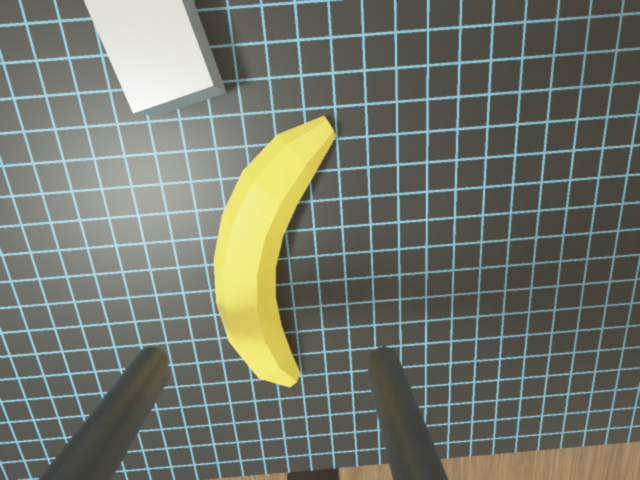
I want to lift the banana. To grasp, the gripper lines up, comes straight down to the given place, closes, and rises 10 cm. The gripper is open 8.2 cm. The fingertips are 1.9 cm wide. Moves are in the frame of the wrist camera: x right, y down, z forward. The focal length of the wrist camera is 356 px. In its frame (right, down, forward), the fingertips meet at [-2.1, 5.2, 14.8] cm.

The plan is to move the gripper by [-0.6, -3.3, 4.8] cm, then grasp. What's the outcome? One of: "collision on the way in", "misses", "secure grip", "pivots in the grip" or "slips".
secure grip

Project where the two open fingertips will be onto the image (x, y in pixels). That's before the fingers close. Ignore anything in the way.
[195, 273] and [344, 274]

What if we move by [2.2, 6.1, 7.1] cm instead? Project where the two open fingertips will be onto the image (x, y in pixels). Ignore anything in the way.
[253, 424] and [387, 423]
